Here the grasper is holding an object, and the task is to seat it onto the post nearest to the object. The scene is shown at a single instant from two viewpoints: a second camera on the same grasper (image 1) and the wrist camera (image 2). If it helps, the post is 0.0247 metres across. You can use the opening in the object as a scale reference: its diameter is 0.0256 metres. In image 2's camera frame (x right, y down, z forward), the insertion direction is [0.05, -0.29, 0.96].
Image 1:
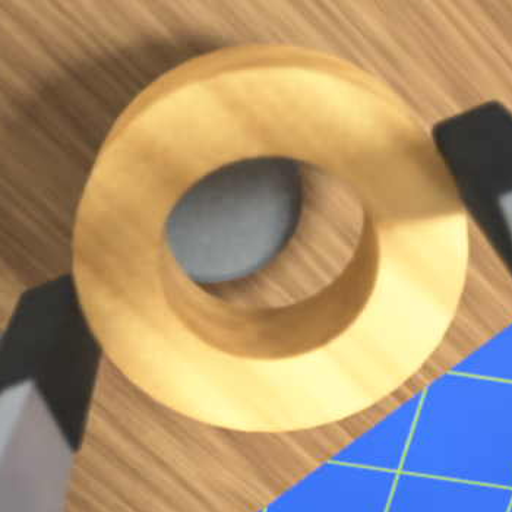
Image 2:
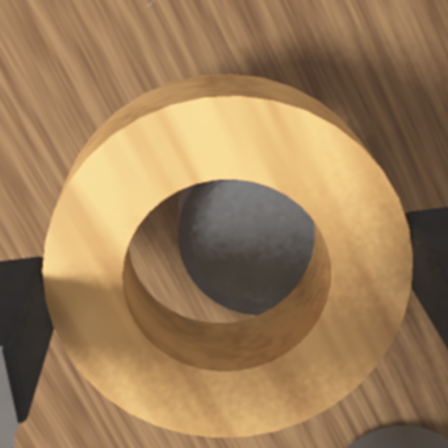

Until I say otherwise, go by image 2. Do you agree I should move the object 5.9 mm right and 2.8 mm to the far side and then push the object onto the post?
Not yet. Swing the object's rear end 4.0° to the near side, pivoting on its leading end. Then make that move, and push it straight on.
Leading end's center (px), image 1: (263, 218)
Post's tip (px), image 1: (211, 207)
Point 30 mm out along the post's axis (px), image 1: (217, 321)
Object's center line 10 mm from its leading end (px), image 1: (266, 248)
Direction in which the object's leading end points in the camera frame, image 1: [0.04, -0.34, 0.94]
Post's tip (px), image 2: (264, 239)
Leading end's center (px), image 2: (221, 238)
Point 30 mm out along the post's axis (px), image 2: (286, 316)
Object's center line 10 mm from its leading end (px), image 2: (224, 266)
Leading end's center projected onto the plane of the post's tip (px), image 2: (219, 229)
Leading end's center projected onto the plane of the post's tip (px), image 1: (260, 204)
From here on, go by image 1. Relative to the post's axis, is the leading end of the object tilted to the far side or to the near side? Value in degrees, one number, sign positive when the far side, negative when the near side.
3.8
